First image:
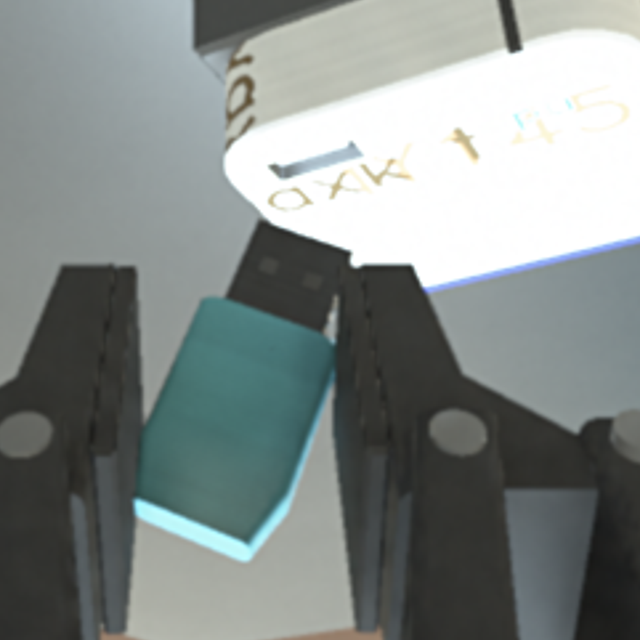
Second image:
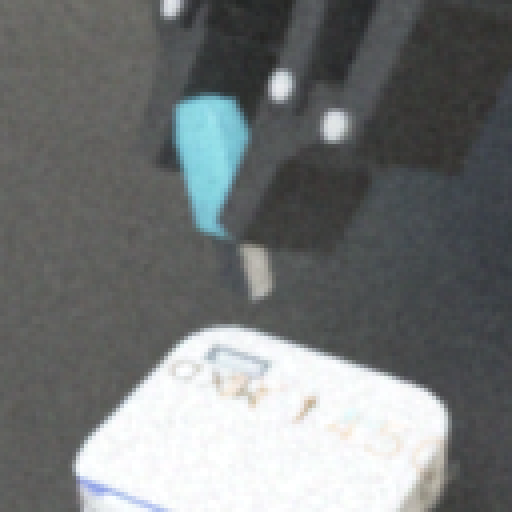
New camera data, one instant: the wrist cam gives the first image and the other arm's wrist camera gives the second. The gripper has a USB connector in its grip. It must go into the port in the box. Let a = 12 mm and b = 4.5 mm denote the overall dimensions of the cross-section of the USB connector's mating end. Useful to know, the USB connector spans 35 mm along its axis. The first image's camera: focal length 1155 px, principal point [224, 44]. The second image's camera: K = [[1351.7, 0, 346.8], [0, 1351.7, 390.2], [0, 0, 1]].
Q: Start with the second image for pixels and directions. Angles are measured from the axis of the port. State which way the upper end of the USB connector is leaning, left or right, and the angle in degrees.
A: Left, 10.6 degrees

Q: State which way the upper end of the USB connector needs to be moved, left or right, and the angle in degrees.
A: Right, 10.6 degrees

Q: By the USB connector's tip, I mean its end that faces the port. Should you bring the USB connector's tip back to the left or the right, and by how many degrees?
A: The left, 10.6°

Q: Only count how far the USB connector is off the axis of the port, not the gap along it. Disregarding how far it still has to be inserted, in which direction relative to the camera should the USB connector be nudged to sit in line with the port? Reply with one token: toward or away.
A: toward

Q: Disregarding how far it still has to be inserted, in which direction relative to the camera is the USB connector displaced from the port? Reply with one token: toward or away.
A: away

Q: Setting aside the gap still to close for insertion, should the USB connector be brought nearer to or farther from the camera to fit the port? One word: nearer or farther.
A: nearer

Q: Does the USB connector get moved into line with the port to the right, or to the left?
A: left

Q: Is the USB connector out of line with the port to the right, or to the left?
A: right

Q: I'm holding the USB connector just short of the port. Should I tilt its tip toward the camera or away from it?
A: Away from the camera.
